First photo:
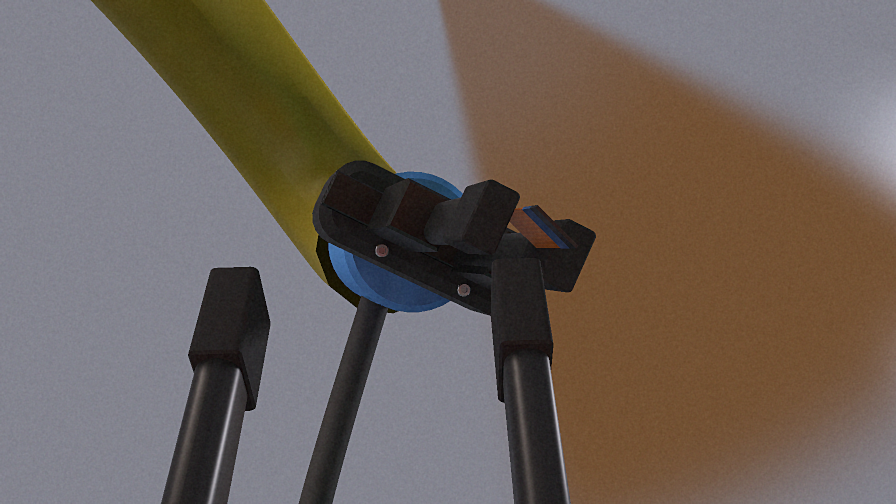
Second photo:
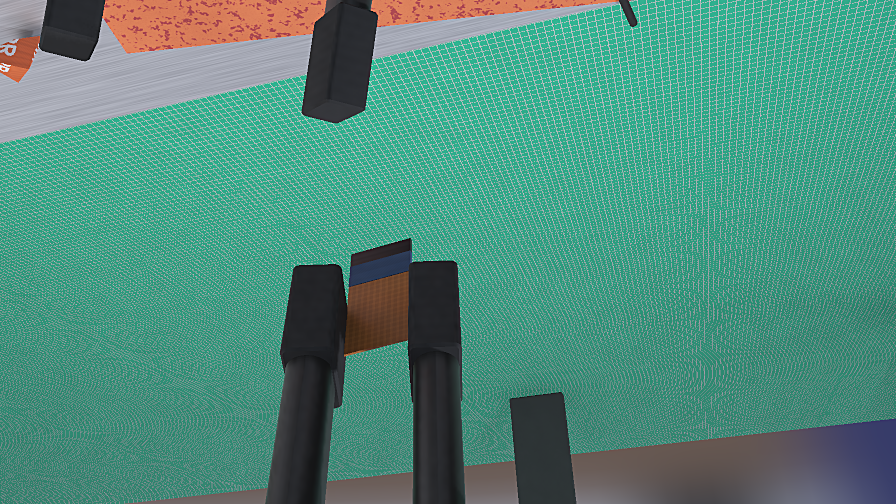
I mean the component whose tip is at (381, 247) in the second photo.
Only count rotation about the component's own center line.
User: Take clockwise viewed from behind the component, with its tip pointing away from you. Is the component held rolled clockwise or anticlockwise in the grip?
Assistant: anticlockwise
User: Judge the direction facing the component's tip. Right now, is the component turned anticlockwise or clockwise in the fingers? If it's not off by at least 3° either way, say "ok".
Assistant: clockwise
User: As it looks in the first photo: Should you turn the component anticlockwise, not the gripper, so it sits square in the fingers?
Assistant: yes
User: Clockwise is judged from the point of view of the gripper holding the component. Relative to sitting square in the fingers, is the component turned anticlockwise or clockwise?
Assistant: anticlockwise
